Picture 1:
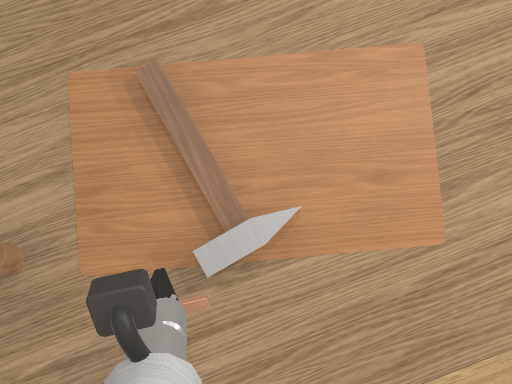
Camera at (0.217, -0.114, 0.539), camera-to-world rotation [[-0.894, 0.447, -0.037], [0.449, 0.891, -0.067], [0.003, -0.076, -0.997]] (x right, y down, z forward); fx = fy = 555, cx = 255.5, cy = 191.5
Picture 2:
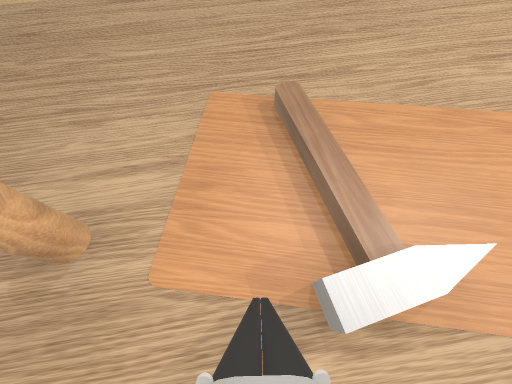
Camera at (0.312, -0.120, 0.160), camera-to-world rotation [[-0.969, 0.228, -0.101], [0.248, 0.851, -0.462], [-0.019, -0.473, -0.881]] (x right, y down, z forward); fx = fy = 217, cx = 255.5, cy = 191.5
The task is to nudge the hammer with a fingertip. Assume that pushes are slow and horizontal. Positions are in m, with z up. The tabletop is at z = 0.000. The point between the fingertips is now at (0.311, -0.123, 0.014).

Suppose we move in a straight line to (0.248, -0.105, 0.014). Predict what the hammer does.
It slides, and turns counterclockwise by about 20° (seen from above).

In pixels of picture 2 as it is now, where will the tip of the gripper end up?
(371, 306)

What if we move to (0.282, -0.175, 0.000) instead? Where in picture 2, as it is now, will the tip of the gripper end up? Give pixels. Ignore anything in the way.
(280, 219)
